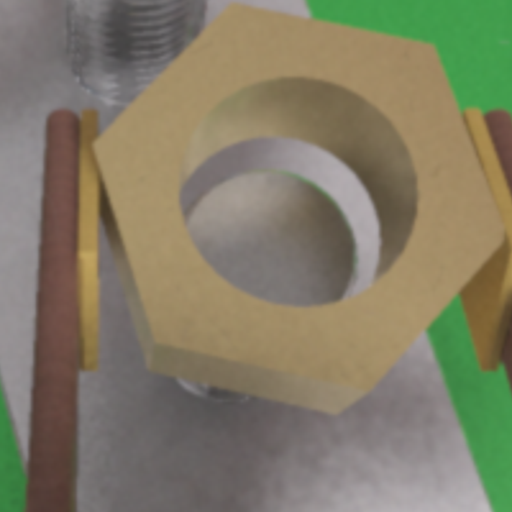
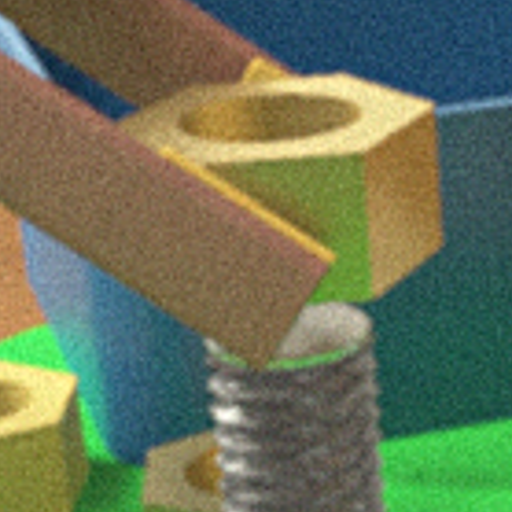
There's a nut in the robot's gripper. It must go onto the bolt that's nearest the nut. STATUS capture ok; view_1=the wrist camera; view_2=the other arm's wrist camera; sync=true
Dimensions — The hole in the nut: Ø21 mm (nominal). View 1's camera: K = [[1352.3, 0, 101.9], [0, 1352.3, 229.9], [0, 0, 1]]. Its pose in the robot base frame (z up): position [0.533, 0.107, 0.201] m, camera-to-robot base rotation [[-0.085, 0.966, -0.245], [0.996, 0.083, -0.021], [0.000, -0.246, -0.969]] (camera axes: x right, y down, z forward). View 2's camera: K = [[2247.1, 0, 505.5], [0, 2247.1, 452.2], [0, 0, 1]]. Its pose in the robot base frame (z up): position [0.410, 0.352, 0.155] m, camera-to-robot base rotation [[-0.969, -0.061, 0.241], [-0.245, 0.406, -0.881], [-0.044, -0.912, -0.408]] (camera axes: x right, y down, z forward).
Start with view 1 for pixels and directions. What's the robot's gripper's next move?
It's lined up and straight, so guide it straight on.
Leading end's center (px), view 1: (274, 236)
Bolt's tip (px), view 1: (267, 254)
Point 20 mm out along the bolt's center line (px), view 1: (293, 204)
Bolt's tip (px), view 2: (288, 327)
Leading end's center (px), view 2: (282, 261)
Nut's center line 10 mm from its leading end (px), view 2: (275, 177)
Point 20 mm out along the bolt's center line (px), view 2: (273, 161)
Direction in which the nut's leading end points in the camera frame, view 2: [0.04, 0.91, 0.41]
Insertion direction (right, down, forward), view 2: [0.04, 0.91, 0.41]
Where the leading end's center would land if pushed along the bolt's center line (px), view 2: (288, 326)
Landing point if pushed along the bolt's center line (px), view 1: (265, 255)
